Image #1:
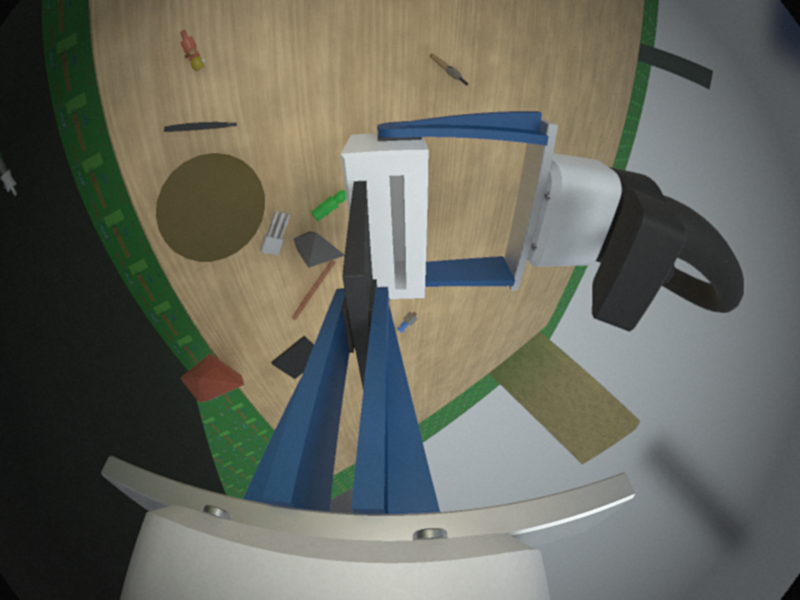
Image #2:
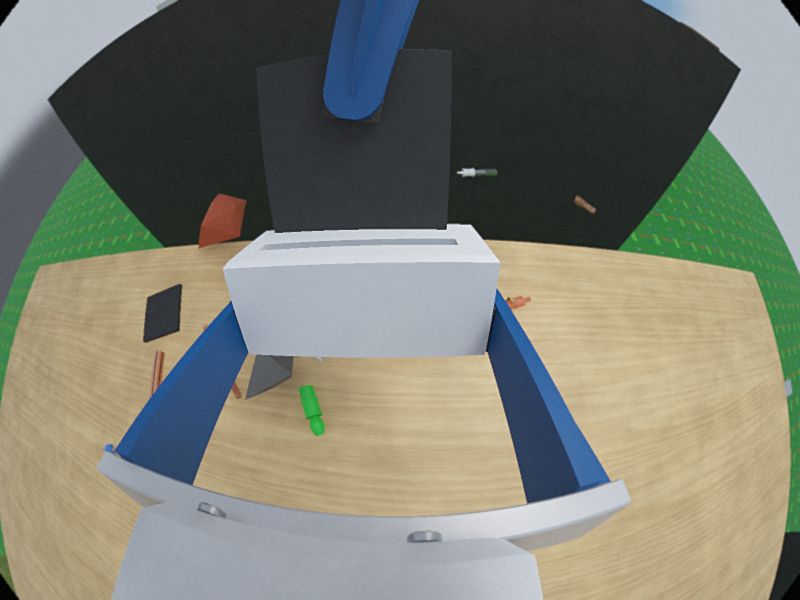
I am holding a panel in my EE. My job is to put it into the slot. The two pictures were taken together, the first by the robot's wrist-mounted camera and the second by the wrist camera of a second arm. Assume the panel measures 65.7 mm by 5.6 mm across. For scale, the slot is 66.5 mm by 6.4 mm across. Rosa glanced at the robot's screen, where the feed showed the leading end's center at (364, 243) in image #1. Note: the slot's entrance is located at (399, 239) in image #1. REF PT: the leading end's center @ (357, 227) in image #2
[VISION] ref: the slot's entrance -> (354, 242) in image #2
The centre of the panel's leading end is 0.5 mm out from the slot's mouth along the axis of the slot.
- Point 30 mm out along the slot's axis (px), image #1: (400, 280)
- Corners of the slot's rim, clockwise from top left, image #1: (389, 175), (404, 175), (406, 289), (395, 289)
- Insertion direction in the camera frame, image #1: [-0.02, -0.71, 0.71]
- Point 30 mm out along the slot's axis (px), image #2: (348, 149)
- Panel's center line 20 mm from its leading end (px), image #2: (354, 175)
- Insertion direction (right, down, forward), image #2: [0.01, 0.87, 0.49]
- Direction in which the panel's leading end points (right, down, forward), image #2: [0.01, 0.84, 0.54]
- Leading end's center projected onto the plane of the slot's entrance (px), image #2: (357, 228)
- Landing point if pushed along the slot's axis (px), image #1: (364, 242)
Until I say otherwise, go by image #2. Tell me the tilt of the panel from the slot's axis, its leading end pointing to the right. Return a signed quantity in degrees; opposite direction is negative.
0
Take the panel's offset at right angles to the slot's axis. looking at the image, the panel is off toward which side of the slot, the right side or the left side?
the right side
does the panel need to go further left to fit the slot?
yes
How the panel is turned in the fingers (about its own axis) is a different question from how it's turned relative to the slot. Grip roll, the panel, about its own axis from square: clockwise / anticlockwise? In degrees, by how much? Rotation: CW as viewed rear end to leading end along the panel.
2 deg clockwise
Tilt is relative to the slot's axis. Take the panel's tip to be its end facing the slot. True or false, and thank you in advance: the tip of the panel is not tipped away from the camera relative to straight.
False
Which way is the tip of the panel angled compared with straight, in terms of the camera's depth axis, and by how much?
Away from the camera, 3°
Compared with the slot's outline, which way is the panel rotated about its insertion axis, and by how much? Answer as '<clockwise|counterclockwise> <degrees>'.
clockwise 2
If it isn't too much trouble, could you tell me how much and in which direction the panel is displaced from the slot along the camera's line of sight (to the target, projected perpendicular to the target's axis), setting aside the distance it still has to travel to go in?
16.7 mm away from the camera
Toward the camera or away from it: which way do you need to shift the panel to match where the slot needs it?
Toward
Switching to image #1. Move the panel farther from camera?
No
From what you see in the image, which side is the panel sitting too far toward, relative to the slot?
The left
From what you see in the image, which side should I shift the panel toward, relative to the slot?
The right
